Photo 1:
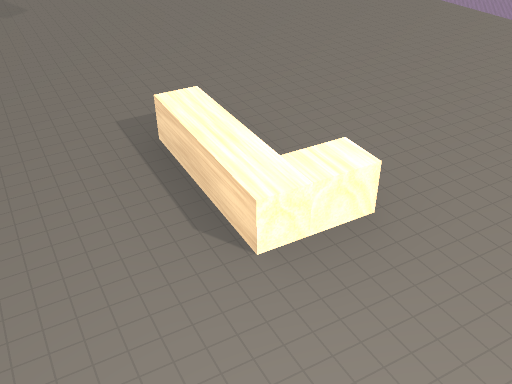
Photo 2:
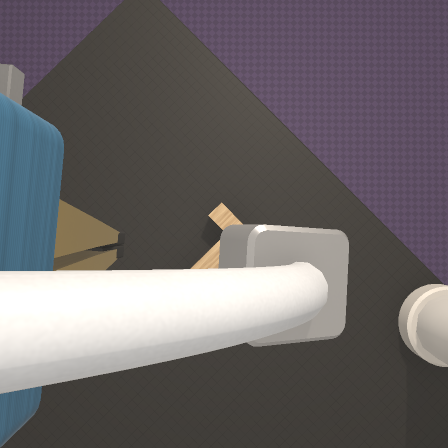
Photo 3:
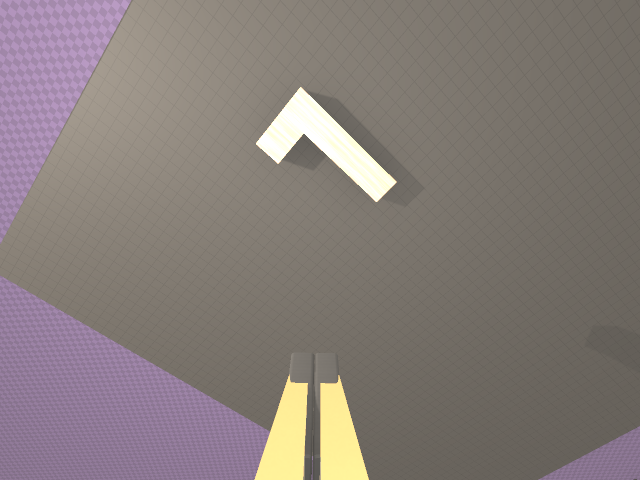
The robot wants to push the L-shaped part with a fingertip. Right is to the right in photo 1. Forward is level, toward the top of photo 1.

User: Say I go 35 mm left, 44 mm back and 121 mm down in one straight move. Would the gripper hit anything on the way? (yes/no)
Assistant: no
